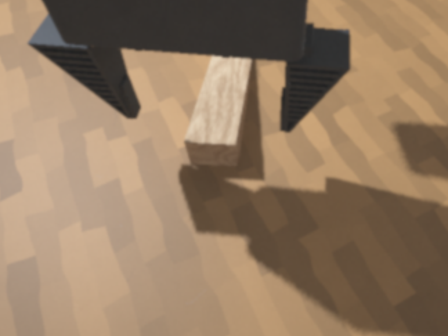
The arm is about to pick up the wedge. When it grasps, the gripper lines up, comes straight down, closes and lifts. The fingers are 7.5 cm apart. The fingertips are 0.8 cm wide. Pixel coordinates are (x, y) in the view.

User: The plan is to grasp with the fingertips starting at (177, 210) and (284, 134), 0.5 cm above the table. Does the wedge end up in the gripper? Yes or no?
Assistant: No
